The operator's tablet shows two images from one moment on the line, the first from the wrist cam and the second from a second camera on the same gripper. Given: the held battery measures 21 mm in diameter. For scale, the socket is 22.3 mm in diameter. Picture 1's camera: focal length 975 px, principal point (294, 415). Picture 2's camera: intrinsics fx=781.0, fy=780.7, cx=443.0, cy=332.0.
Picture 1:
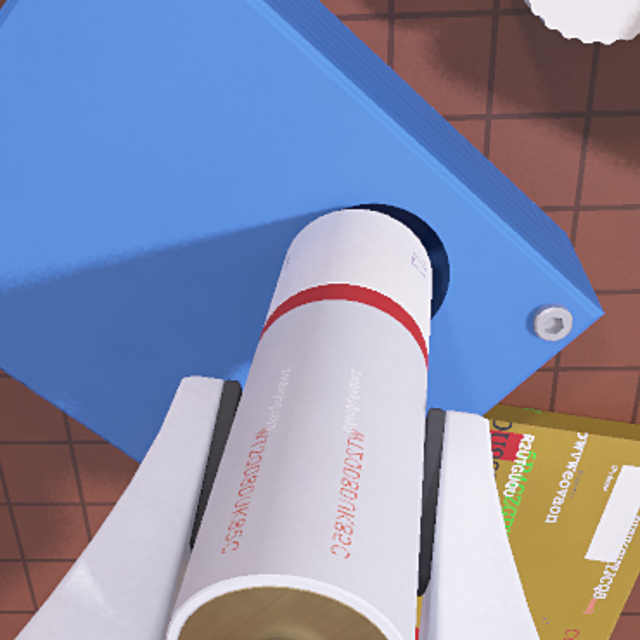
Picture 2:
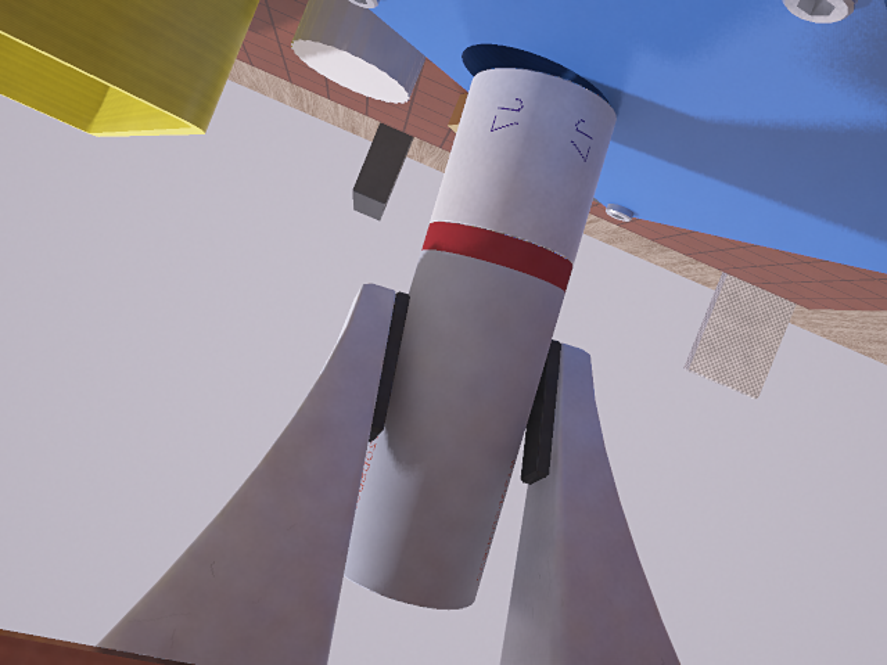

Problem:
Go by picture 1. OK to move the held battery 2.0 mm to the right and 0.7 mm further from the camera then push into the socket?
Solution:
Not yet. Swing the held battery's tail end 5° to the right, pivoting on its leading end. Then make that move, and slide it straight in.
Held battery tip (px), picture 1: (357, 277)
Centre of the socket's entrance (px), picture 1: (371, 277)
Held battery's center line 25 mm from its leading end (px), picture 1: (339, 374)
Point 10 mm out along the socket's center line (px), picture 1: (372, 310)
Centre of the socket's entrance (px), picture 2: (535, 85)
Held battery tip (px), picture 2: (544, 99)
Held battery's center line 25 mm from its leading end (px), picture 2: (493, 269)
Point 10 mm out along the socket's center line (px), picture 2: (508, 151)
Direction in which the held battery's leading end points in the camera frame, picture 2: [0.29, -0.96, 0.03]
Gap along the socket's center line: 1.1 mm
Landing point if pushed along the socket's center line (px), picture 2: (547, 92)
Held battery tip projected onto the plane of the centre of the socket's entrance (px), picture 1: (357, 274)
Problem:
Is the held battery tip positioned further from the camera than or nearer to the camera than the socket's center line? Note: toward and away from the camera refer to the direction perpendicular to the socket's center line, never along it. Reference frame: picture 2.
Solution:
Further
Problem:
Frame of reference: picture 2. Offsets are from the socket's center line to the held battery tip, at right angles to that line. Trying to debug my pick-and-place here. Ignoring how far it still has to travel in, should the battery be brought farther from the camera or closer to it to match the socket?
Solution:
Closer
